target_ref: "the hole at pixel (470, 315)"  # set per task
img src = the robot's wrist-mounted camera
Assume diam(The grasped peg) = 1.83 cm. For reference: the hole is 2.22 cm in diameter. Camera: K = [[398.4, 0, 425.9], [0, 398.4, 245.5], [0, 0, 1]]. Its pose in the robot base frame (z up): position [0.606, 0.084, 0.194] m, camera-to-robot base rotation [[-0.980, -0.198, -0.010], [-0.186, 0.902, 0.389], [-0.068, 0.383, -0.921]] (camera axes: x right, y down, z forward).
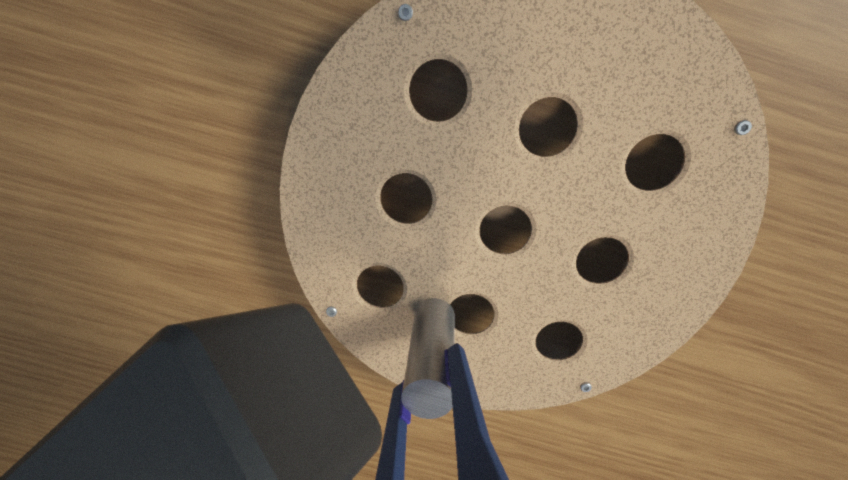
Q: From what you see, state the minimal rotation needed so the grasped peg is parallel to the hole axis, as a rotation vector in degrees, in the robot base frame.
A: [2, 1, 0]
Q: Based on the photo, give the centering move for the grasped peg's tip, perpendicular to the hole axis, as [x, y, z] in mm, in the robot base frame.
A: [-16.7, -1.6, 0.0]
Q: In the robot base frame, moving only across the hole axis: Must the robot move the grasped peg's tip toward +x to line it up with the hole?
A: No
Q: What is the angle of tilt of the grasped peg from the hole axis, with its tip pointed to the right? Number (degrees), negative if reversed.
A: 0
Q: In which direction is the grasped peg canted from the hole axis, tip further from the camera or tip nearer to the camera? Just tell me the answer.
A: Nearer
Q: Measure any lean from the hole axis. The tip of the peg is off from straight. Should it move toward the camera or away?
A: away
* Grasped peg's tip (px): [434, 314]
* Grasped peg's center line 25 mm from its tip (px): [431, 350]
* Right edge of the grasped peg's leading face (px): [454, 315]
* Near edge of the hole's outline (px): [471, 294]
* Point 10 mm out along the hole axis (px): [471, 328]
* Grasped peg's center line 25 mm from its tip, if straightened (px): [431, 348]
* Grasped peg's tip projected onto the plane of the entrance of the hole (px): [434, 311]
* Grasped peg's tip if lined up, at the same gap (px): [470, 319]
